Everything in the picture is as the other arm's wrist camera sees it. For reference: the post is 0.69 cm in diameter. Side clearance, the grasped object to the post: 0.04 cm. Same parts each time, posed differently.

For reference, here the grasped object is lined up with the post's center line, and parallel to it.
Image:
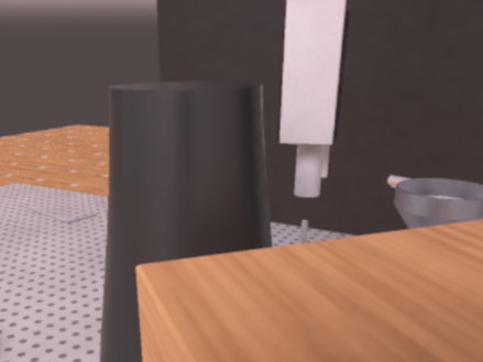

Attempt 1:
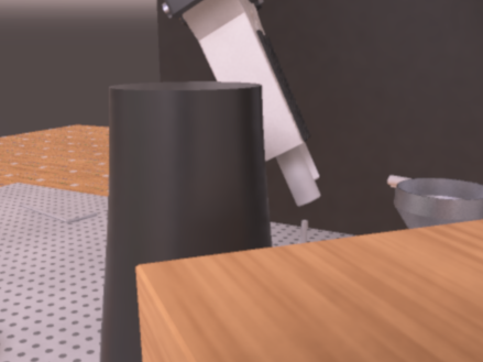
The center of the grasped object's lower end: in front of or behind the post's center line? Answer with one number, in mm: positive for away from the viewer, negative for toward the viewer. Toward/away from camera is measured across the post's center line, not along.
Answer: -0.6

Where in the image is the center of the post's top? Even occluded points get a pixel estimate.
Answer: (304, 220)

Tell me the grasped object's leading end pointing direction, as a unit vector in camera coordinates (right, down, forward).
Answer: [0.44, 0.87, 0.20]

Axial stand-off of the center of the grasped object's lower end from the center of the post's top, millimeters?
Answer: 8.4 mm

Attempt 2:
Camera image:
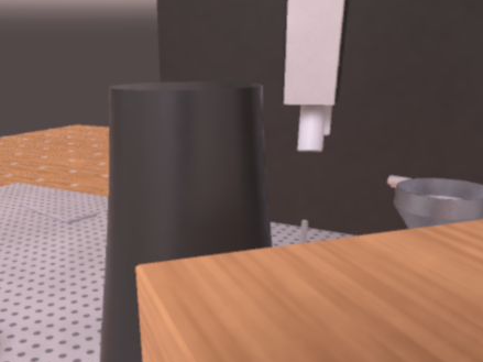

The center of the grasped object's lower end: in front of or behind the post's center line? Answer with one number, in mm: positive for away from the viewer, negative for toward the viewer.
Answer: 10.8

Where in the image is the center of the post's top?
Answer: (304, 220)

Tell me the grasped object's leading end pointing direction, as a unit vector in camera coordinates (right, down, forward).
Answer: [-0.04, 0.98, 0.22]

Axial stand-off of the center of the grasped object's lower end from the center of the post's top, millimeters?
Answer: 25.5 mm

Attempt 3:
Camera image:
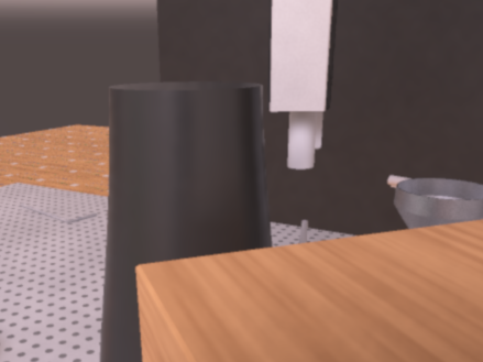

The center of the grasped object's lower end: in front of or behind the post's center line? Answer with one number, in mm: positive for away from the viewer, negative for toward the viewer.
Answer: -2.4

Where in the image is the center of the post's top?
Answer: (304, 220)

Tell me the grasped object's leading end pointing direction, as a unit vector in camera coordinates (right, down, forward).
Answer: [0.04, 0.90, 0.44]

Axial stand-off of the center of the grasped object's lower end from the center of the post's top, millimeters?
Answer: 21.8 mm

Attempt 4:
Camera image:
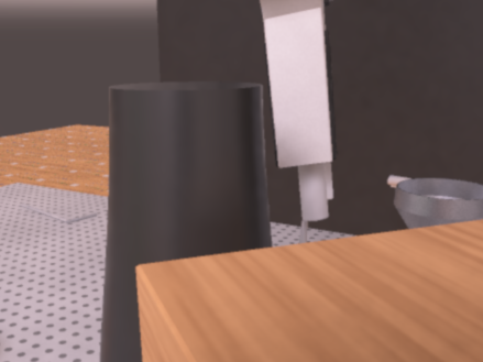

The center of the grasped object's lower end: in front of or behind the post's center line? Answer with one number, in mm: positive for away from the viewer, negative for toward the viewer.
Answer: -8.2

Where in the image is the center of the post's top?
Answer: (304, 220)

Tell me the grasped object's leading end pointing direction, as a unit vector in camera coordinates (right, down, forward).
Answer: [0.15, 0.94, 0.30]

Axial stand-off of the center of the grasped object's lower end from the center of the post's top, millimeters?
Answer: 3.8 mm

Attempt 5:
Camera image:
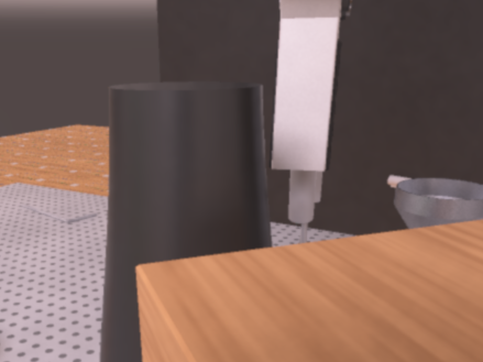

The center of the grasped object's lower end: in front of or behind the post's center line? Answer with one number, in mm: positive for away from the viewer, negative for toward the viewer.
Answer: 0.0

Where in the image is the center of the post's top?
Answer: (304, 220)

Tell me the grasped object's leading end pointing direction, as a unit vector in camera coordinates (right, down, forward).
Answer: [0.07, 0.79, 0.61]

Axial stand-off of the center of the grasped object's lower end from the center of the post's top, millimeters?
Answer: 1.1 mm

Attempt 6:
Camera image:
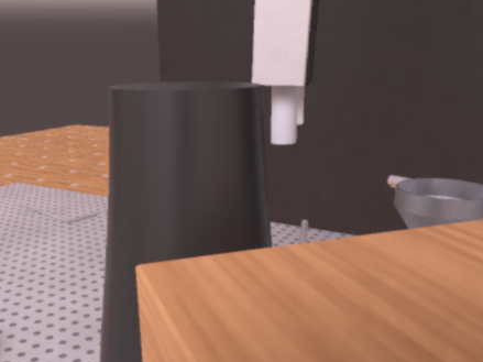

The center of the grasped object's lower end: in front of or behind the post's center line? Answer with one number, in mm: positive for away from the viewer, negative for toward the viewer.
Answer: 6.2

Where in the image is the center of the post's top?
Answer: (304, 220)

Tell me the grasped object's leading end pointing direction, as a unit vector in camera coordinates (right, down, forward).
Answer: [0.04, 0.91, 0.42]

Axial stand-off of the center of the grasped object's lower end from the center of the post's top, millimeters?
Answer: 29.2 mm

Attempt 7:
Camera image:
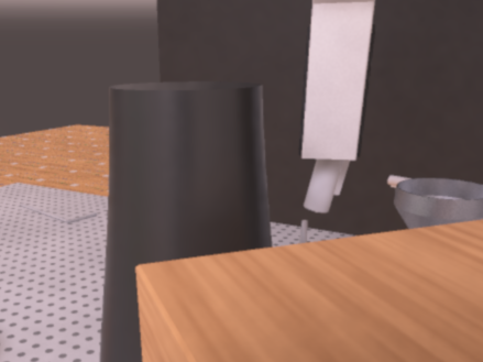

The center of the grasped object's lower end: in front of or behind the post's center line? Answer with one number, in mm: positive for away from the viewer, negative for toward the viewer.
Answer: -4.5

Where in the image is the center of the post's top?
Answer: (304, 220)

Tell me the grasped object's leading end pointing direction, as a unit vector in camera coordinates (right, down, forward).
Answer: [-0.19, 0.88, 0.43]

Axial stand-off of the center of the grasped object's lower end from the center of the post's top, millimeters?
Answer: 6.4 mm
